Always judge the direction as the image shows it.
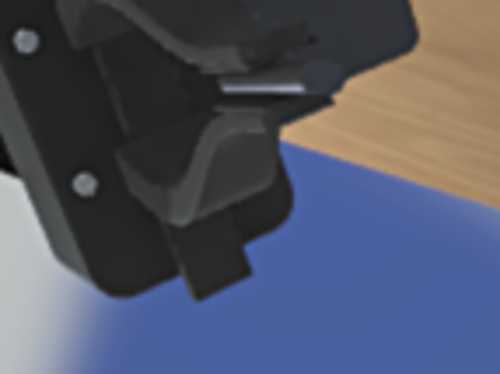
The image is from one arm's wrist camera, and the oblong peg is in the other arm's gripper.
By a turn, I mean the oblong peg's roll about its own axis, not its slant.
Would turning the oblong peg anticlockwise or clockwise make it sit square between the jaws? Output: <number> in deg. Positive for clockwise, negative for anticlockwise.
-27
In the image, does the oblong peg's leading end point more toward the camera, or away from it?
toward
